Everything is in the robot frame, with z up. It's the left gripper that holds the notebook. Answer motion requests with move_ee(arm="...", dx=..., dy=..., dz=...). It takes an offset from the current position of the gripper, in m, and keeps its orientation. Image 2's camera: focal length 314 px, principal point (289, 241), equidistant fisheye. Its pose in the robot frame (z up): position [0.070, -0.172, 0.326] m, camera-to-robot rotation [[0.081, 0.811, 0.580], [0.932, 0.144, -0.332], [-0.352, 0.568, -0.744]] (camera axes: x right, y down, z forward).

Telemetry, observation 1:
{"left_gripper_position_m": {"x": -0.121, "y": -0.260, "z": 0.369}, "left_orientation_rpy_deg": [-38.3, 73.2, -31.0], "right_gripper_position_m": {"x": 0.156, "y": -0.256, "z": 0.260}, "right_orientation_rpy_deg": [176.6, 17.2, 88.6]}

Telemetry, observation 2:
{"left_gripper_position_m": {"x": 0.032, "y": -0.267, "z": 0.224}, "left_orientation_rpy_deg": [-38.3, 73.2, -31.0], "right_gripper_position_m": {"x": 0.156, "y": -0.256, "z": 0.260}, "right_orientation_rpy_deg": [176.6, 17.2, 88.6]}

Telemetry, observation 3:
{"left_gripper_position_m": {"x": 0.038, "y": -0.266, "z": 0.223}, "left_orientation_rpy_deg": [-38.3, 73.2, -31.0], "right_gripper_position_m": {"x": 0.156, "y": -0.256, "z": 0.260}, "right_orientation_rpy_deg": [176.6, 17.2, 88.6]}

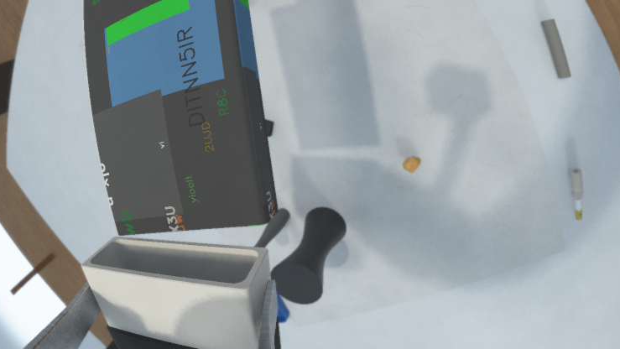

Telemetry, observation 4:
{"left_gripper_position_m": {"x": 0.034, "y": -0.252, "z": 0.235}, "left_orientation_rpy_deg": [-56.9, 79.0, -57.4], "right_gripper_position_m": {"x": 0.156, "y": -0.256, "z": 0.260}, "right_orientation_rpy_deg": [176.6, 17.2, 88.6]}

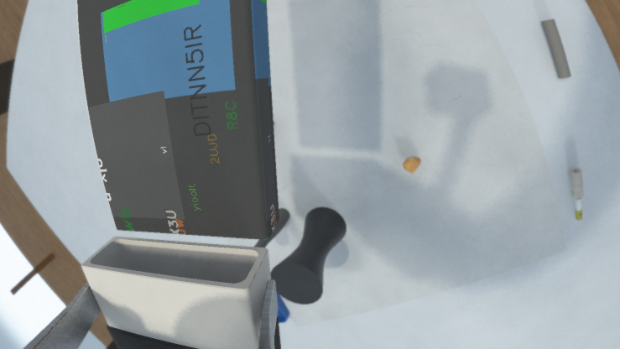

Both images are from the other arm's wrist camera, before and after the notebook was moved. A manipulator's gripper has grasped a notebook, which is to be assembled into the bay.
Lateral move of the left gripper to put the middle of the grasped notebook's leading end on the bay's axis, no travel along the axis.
move_ee(arm="left", dx=-0.002, dy=-0.004, dz=0.015)
